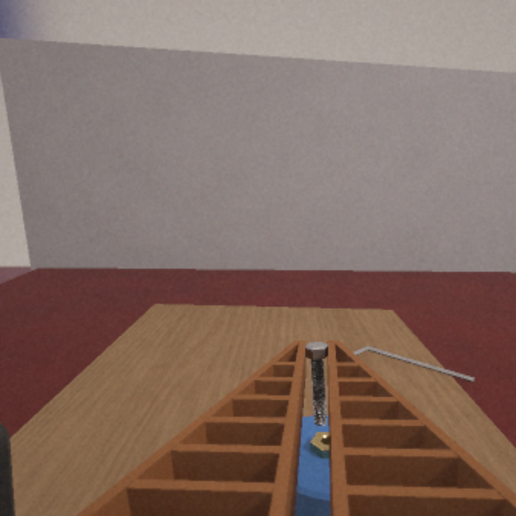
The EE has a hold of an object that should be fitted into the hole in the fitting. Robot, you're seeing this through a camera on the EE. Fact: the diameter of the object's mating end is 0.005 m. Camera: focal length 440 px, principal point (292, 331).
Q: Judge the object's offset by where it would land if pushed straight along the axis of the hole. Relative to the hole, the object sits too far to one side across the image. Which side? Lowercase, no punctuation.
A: left
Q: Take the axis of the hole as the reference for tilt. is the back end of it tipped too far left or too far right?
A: left
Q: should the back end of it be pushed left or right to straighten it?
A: right
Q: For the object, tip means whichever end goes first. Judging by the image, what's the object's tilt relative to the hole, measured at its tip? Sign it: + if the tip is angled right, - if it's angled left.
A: 6°
